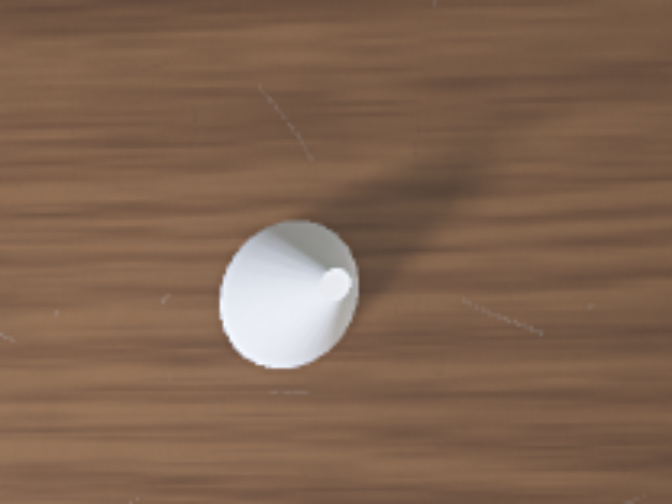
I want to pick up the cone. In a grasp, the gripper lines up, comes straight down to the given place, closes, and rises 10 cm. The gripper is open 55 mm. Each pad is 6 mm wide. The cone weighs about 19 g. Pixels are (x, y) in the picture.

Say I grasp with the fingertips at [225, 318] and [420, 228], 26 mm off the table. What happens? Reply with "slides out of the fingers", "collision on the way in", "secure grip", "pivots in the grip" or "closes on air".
secure grip
